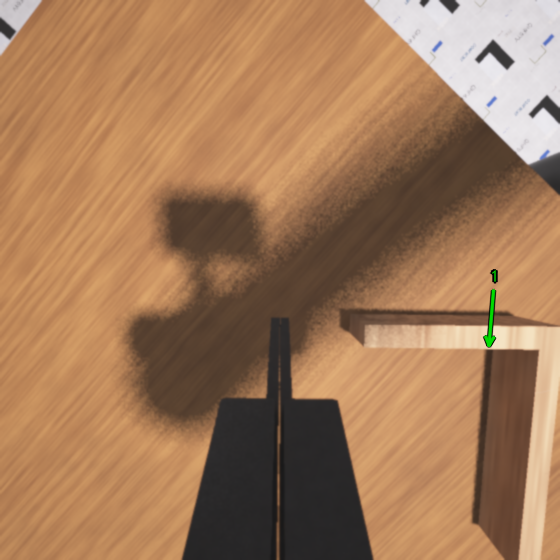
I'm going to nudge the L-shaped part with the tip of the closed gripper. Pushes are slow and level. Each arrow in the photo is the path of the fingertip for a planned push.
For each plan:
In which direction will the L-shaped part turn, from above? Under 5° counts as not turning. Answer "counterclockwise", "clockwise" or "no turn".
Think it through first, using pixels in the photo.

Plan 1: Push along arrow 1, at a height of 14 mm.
Center of mass: [485, 397]
Path: [493, 290] to [489, 345]
The line of the push goes through the center of mass.
That leaves almost no lever to turn it.
Answer: no turn
